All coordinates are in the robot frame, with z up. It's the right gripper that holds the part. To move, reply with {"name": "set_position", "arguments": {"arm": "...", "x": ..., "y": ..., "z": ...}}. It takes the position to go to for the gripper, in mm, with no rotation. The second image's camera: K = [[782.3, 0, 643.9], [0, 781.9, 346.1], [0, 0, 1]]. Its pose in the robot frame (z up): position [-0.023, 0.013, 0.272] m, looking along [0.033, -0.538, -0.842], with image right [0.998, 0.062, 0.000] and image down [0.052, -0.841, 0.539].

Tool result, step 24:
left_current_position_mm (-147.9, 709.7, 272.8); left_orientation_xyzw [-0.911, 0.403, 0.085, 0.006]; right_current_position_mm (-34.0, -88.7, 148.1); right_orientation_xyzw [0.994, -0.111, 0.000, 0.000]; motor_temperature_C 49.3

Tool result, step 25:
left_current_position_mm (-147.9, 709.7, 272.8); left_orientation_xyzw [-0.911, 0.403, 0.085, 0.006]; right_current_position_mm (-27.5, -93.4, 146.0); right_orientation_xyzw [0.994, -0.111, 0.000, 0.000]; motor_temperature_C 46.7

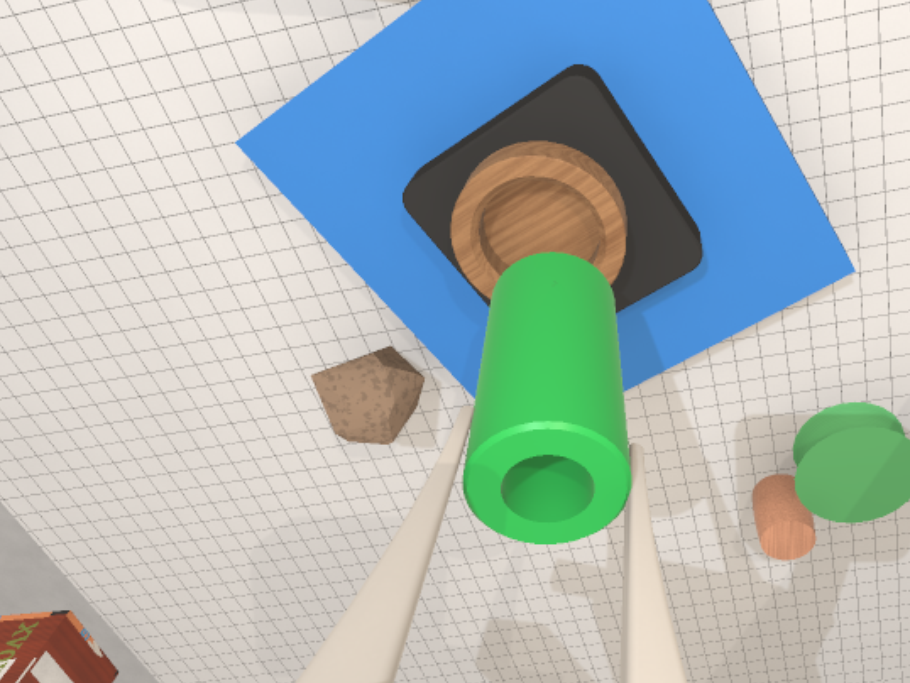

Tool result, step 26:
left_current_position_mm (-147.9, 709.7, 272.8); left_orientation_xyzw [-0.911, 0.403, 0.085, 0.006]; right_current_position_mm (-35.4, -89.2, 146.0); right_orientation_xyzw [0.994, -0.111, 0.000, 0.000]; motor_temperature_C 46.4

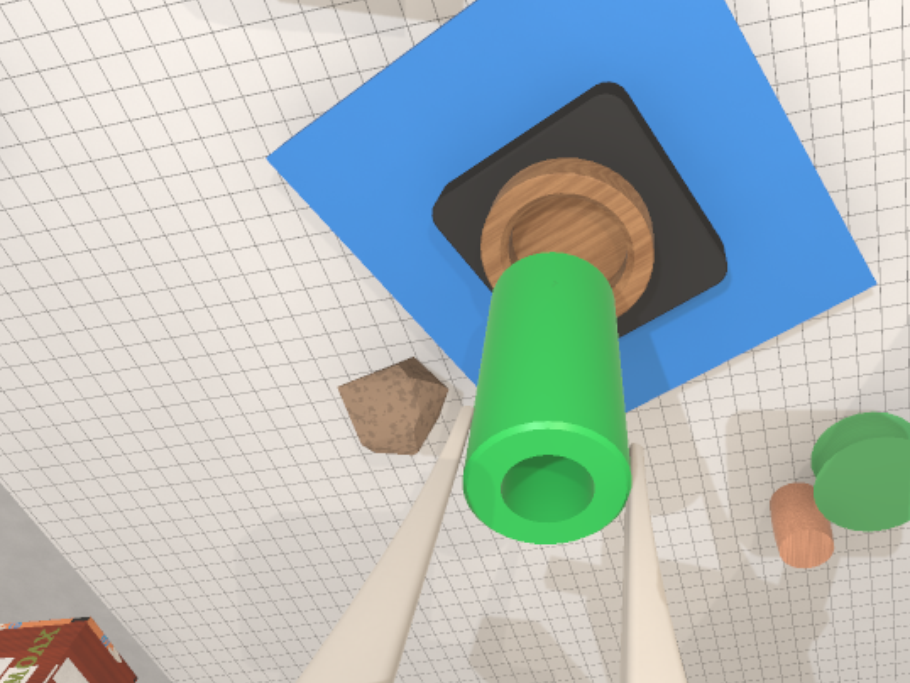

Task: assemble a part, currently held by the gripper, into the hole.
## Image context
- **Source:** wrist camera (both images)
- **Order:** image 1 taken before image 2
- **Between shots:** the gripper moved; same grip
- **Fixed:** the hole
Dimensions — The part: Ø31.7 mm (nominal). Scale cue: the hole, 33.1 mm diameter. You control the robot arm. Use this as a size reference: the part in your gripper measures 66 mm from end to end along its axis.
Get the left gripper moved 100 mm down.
{"name": "set_position", "arguments": {"arm": "left", "x": -147.9, "y": 709.7, "z": 172.8}}
